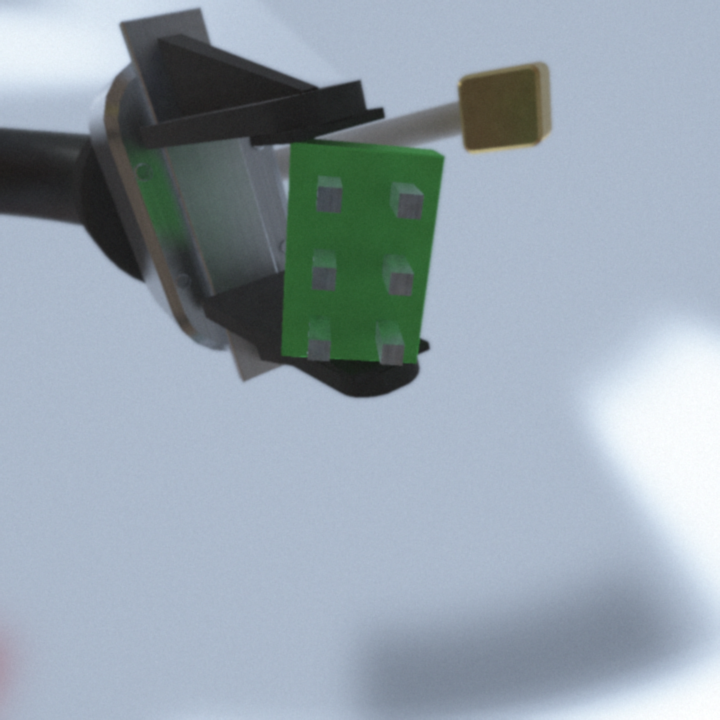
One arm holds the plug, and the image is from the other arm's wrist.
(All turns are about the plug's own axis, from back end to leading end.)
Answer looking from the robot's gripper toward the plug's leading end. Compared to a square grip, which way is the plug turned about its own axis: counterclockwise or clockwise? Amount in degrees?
18 deg counterclockwise
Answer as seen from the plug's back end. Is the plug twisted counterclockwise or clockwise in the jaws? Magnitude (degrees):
18 deg counterclockwise
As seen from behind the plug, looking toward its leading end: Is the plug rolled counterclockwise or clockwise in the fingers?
Counterclockwise
